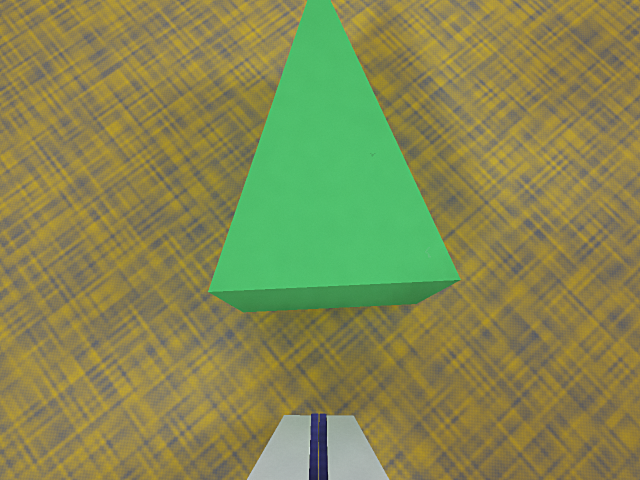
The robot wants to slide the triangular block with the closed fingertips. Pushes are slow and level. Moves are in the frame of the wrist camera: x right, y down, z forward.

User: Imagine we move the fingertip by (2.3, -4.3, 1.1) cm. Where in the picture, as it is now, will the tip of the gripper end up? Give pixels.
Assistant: (407, 244)

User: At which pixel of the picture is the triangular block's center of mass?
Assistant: (326, 201)

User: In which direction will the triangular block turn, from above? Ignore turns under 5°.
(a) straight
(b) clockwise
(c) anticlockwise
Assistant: c

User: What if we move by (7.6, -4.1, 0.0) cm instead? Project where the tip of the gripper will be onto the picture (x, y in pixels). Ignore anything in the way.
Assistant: (637, 253)
